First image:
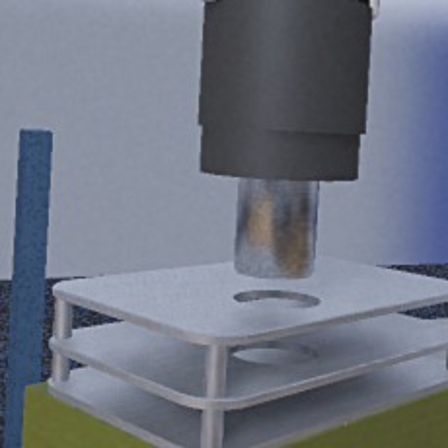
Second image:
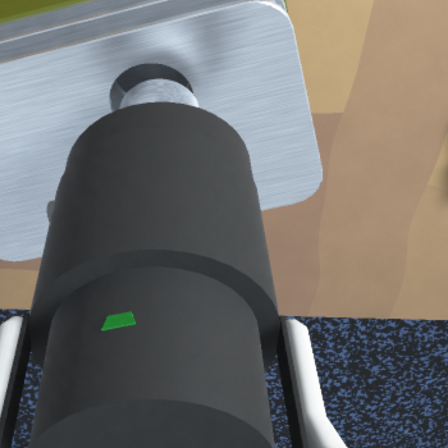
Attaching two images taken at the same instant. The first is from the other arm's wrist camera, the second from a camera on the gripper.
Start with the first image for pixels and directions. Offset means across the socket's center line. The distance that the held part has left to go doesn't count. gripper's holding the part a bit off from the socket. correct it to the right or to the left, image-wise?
to the right

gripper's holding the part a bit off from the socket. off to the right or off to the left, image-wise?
to the left

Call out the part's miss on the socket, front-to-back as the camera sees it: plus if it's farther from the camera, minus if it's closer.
-2.4 mm
